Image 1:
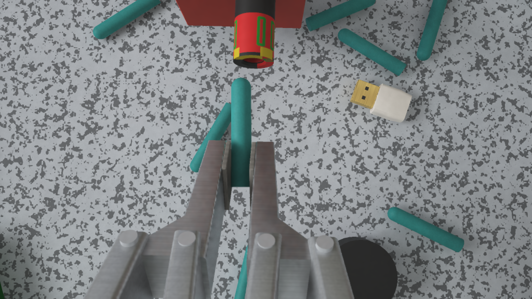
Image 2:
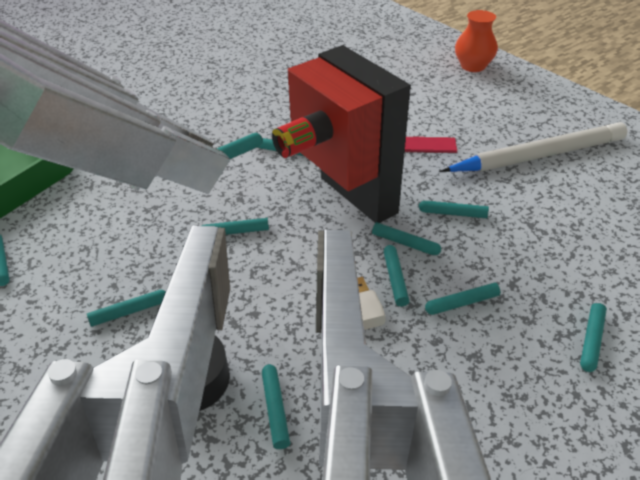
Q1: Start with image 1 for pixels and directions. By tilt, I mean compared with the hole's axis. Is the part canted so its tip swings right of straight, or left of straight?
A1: Left
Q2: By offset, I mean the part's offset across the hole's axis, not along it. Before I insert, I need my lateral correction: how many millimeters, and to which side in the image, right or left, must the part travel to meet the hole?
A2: 4 mm, right
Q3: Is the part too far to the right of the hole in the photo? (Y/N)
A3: N
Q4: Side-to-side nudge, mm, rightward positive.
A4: 4 mm
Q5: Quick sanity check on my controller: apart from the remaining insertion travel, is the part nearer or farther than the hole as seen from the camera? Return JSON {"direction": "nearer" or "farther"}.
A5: {"direction": "nearer"}
